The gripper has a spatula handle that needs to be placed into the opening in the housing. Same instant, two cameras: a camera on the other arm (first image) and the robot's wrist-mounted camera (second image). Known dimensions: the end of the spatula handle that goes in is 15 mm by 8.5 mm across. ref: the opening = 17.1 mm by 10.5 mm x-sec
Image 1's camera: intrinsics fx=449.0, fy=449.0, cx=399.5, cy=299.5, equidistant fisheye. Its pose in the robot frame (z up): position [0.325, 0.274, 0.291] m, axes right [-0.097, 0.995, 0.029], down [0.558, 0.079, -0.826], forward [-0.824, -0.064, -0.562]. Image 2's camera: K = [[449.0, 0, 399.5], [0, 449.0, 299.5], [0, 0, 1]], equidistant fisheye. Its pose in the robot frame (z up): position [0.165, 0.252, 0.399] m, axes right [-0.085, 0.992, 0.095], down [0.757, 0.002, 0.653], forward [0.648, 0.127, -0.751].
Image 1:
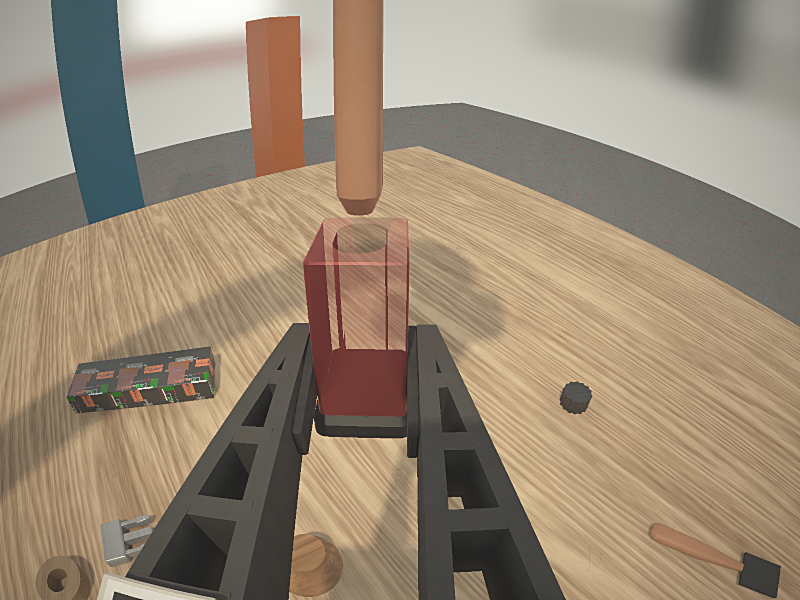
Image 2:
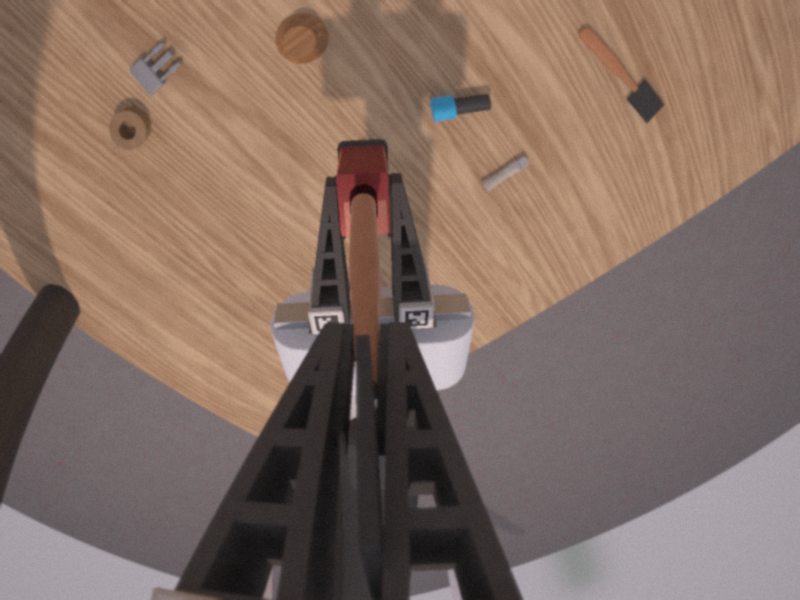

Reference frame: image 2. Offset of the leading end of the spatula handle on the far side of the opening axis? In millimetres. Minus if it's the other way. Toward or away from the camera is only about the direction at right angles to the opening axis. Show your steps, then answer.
Image 2: leading end at (363, 208), opening at (363, 205)
Image 1: leading end at (360, 208), opening at (360, 237)
Let g be the gap along the axis, d the offset away from image 2's camera, and s the offset to the right in image 2
s ≈ 0.0 mm
In image 2 it looks 1.3 mm out along the axis: 0.39 g + 0.92 d = 1.3
In image 1 it looks 5.6 mm out along the axis: 0.94 g - 0.35 d - 0.05 s = 5.6
Solving: g = 5.6 mm, d = -1.0 mm
=> -1.0
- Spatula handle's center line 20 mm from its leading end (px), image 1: (359, 107)
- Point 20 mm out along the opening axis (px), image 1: (358, 137)
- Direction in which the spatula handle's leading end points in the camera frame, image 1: [-0.01, 0.88, 0.48]
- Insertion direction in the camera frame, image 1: [-0.01, 0.88, 0.48]
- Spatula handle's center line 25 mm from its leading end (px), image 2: (364, 241)
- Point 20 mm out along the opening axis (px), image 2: (363, 228)
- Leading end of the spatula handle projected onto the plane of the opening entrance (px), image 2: (363, 202)
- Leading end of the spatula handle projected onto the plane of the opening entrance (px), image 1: (361, 235)
